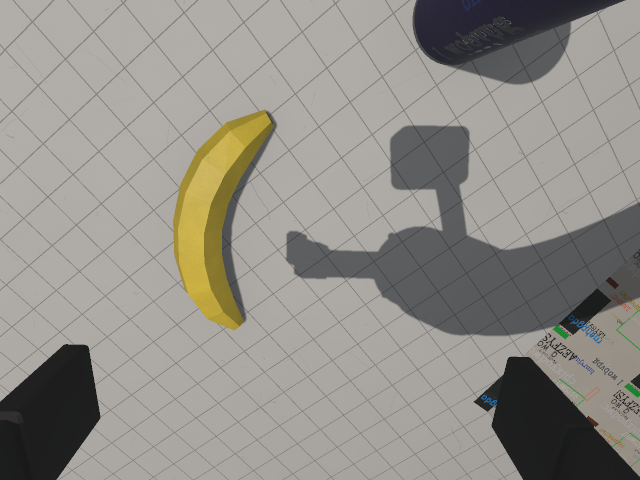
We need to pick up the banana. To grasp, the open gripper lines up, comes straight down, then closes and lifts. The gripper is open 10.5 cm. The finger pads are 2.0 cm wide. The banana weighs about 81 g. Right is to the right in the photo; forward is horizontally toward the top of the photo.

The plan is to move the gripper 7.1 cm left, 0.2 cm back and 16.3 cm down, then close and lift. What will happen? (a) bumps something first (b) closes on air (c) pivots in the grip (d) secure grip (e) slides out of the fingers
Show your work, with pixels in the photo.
Open fingertips: (126, 223) and (281, 229)
Their height above the table: 0.7 cm
Way in: clear.
The fingers overlap it by 2.1 cm from their tips.
Width at the pads: 3.4 cm
Once gripped, the pads press on it about 5° from head-on.
Weight: about 81 g
Center of mass: (210, 226), 0.8 cm horizontally from the middle of where it's gripped
The pads can hold that.
Answer: d

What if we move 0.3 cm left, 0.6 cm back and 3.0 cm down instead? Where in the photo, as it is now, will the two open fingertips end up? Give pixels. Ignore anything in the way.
(142, 337) and (446, 346)

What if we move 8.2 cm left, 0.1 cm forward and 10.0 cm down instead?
(44, 250) and (250, 258)

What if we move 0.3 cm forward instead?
(93, 371) and (500, 382)

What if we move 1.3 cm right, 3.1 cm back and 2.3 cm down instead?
(189, 411) and (488, 418)

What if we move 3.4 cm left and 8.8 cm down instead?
(126, 260) and (342, 268)
